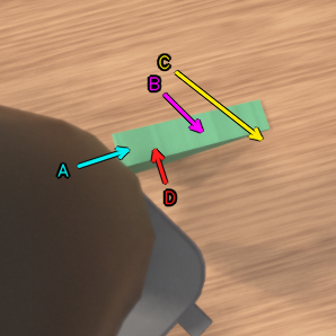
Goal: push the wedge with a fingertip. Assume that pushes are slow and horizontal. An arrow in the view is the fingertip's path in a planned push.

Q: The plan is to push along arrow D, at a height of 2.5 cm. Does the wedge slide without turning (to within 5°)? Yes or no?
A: No
